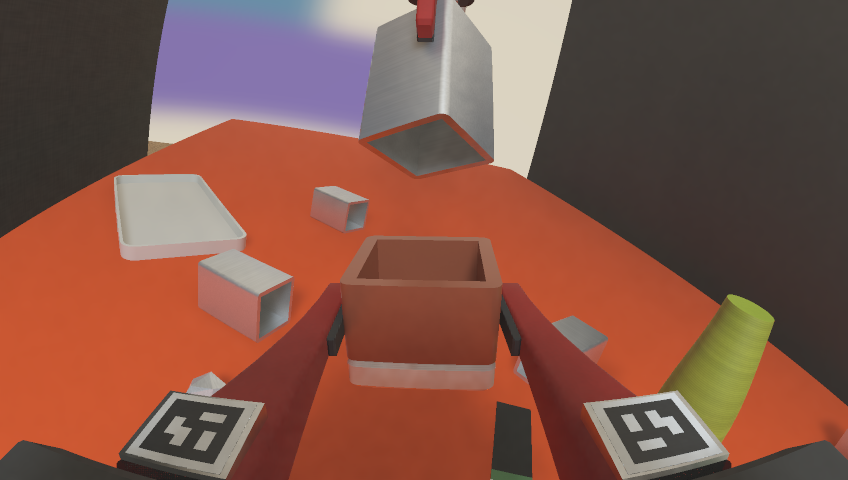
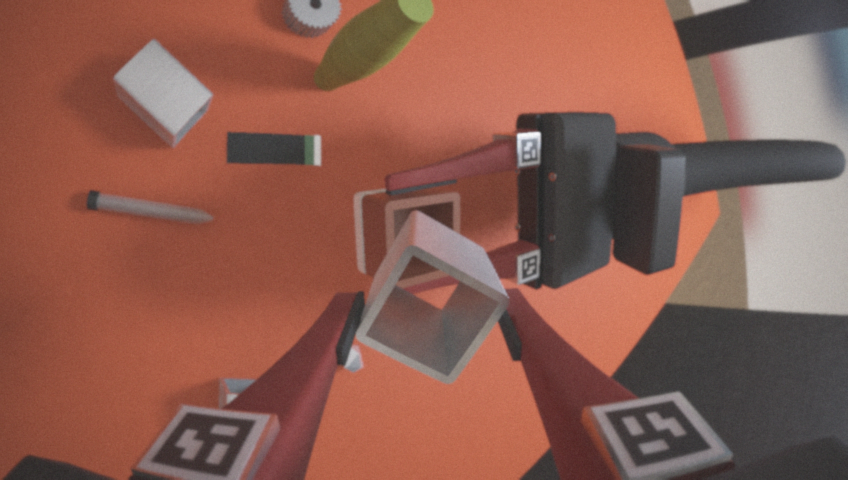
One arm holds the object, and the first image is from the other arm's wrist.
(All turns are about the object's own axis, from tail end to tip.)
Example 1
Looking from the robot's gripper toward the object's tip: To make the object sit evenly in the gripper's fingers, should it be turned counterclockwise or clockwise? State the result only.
counterclockwise

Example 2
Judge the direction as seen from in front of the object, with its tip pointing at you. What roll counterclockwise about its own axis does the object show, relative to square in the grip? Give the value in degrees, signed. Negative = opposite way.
31

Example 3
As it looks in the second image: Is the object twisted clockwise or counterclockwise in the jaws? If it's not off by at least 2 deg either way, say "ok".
clockwise
